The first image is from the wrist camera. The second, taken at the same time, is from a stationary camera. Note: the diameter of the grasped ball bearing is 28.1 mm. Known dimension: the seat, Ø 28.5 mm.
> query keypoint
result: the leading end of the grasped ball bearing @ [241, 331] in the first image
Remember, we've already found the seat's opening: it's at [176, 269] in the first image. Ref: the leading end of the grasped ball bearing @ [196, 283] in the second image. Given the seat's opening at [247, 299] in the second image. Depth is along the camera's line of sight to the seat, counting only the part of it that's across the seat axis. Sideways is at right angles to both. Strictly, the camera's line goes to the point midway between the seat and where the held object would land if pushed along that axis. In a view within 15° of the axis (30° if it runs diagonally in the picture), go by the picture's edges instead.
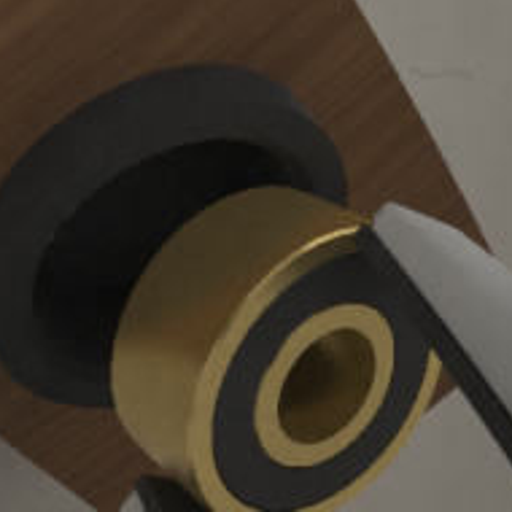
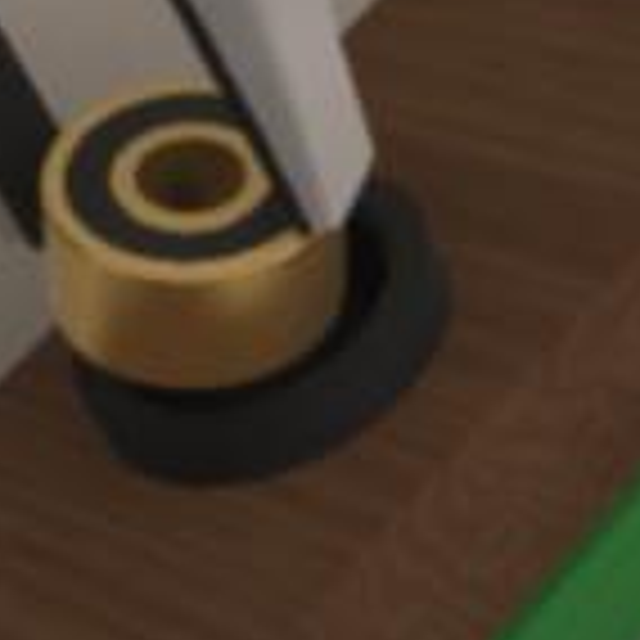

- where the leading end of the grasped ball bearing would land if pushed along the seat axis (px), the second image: [227, 337]
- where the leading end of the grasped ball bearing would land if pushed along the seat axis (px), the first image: [212, 281]
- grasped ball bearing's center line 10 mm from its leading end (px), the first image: [302, 370]
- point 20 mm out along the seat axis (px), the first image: [259, 420]
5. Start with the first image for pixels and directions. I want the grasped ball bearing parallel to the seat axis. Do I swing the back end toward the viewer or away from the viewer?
away
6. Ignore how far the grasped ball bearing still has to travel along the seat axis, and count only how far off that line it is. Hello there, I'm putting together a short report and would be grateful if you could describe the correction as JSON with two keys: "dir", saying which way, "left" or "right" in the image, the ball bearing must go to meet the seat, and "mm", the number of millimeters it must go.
{"dir": "left", "mm": 2.4}
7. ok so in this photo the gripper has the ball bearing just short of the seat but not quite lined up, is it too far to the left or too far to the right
too far to the right
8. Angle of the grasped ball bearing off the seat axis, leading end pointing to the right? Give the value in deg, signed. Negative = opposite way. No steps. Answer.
-16
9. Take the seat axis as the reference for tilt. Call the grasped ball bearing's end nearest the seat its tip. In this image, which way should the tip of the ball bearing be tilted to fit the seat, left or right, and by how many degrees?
Right, 16 degrees
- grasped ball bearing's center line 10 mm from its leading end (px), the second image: [192, 206]
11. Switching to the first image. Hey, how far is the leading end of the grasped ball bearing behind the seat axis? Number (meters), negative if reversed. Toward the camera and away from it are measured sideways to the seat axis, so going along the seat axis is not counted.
+0.0046
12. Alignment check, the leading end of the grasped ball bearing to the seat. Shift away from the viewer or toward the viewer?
toward
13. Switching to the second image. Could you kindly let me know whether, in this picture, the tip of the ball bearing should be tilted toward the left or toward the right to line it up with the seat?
The tip should be tilted toward the right.
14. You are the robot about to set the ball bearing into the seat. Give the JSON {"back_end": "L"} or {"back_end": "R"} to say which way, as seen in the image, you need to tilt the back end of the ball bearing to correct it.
{"back_end": "L"}
